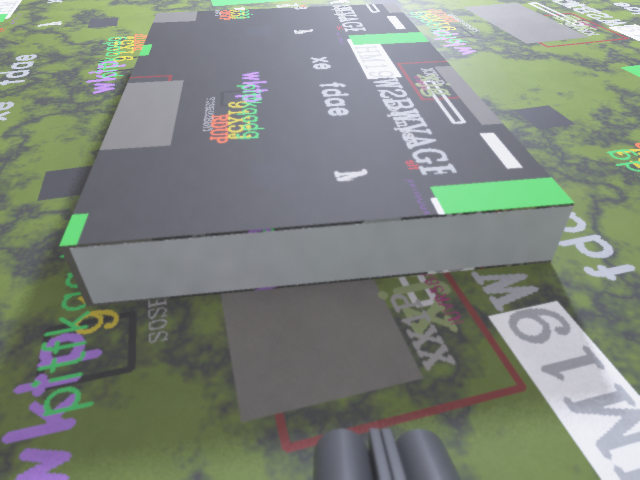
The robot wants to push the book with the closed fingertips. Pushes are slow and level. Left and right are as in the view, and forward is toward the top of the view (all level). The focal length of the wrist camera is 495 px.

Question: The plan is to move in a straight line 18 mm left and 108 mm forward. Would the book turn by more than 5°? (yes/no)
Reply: no

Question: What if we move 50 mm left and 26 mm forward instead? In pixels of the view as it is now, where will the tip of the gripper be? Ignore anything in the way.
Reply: (134, 359)
